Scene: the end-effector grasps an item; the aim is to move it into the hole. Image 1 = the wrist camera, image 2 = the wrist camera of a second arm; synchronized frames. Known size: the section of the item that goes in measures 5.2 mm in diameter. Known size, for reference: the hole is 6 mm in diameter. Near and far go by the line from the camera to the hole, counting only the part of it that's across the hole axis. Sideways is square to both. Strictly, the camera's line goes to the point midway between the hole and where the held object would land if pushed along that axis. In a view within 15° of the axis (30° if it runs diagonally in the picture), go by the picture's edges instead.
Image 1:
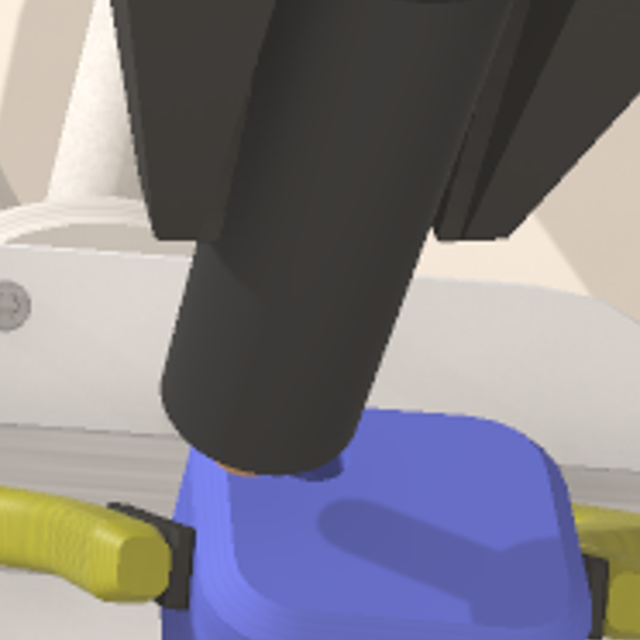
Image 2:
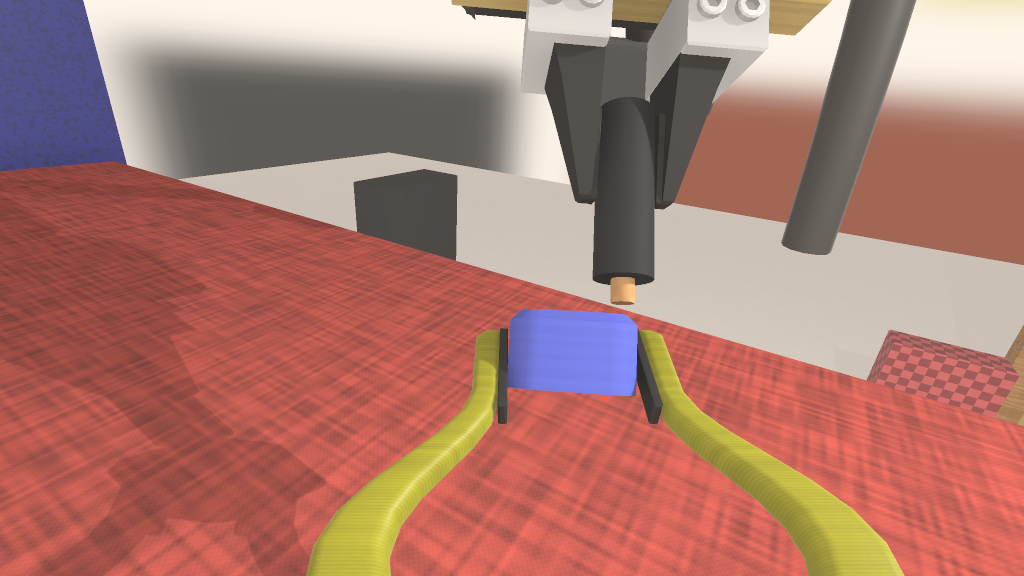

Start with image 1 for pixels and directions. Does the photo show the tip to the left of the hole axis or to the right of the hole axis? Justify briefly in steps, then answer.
Tip at (243, 448), hole at (307, 449)
Gap along the axis ≈ 3.2 mm
Pushed straight in, it lands at (235, 478)
Its miss has a component of 60.8 px to the left
Scale that way ≈ 14.7 px/mm
Offset = 60.8 / 14.7 = 4.1 mm
So: Left
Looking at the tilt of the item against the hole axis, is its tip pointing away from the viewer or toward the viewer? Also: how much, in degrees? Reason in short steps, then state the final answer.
If it were straight, the item would be seen about 44° from end-on
It's seen about 41° from end-on
Its tail end leans 44 - 41 = 3° toward the viewer, so its tip points away from the viewer
So: Away, 3 deg
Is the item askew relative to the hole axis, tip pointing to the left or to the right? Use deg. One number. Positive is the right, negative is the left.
-1
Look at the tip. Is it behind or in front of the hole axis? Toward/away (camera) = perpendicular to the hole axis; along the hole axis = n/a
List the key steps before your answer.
Image 1: tip at (243, 448), hole at (307, 449)
Image 2: tip at (622, 303), hole at (599, 314)
Let g be the gap along the axis, d the offset away from image 1's camera, and s the offset to the right in image 1
s ≈ -4.1 mm
In image 1 it looks -1.2 mm out along the axis: 0.69 g + 0.72 d + 0.01 s = -1.2
In image 2 it looks 2.7 mm out along the axis: 0.99 g + 0.1 d - 0.02 s = 2.7
Solving: g = 3.1 mm, d = -4.6 mm
So: In front
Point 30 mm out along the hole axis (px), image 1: (408, 127)
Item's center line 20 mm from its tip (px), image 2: (623, 216)
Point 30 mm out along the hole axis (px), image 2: (604, 179)
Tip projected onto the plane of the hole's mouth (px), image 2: (622, 317)
